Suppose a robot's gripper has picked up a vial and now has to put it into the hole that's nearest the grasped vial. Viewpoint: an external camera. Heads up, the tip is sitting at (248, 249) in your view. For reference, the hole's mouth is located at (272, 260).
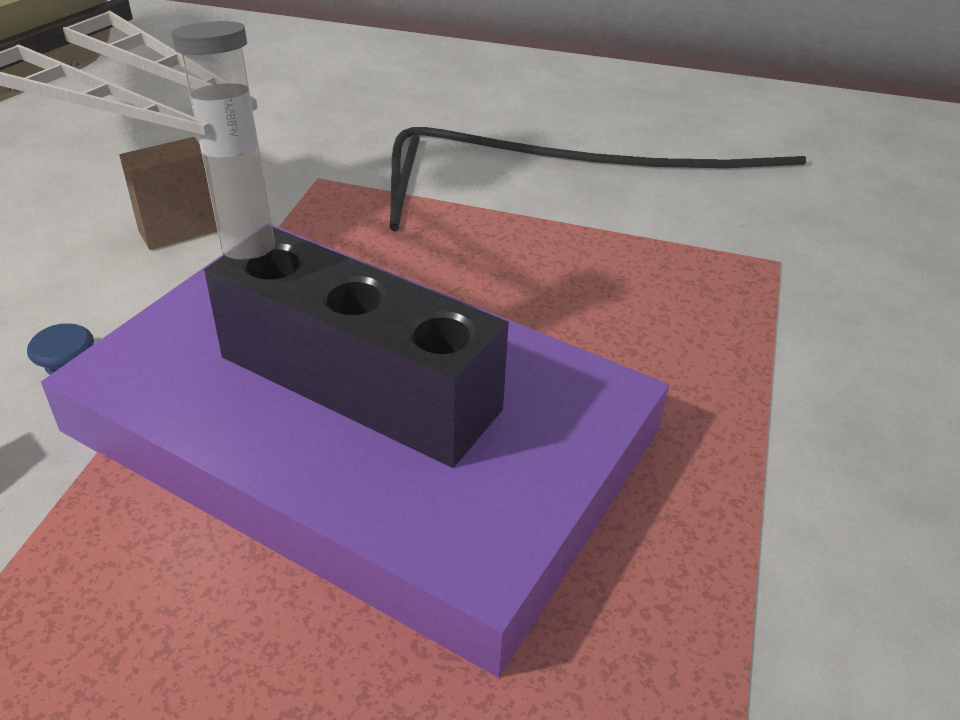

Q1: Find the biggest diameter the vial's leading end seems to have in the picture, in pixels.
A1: 48 px
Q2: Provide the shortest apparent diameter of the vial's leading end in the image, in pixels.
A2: 20 px
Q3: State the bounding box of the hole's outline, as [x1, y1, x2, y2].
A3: [245, 245, 299, 276]
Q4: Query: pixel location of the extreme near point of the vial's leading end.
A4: (250, 259)
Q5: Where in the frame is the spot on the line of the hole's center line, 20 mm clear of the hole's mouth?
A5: (267, 224)
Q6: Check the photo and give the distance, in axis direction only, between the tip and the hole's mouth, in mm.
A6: 14 mm
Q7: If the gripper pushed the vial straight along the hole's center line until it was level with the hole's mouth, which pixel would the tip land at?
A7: (252, 274)
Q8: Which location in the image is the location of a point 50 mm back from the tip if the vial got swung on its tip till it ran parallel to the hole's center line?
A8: (232, 149)
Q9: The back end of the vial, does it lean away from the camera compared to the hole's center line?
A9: Yes
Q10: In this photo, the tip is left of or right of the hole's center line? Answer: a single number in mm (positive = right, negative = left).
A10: -10
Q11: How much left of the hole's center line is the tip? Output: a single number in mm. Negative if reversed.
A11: +10
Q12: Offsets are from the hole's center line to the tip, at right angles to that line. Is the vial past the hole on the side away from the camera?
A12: No
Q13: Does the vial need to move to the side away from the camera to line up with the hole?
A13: Yes
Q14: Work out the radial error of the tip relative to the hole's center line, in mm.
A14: 13 mm
